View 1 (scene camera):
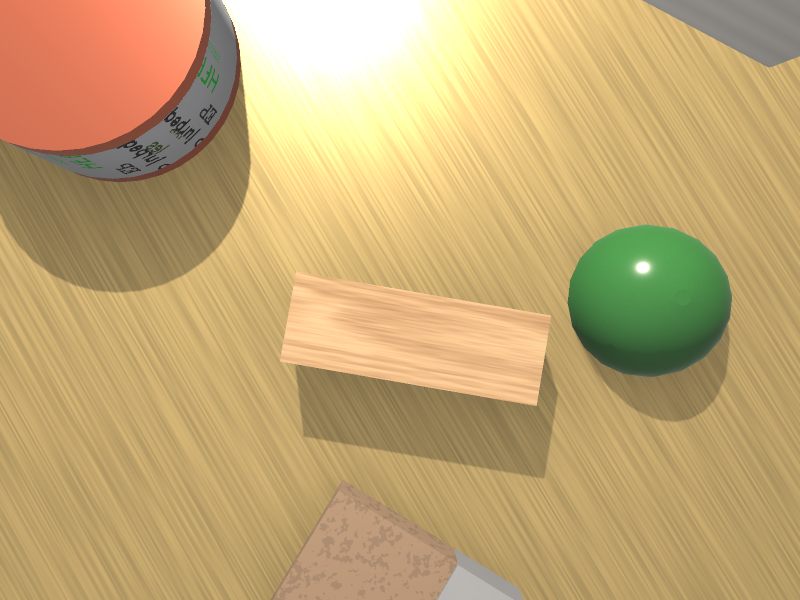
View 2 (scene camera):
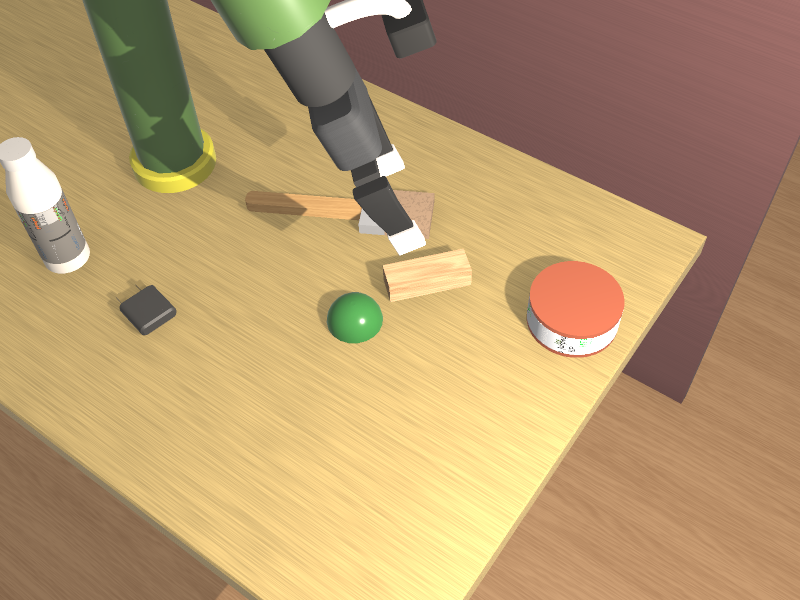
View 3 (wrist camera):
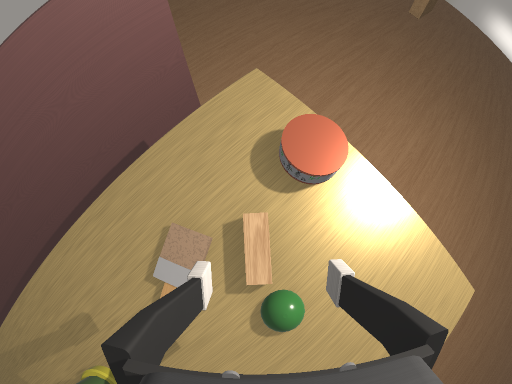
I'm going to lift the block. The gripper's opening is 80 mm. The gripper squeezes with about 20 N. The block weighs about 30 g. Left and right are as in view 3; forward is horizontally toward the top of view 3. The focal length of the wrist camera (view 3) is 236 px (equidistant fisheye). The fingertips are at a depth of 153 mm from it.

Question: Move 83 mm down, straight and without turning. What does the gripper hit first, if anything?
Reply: Nothing
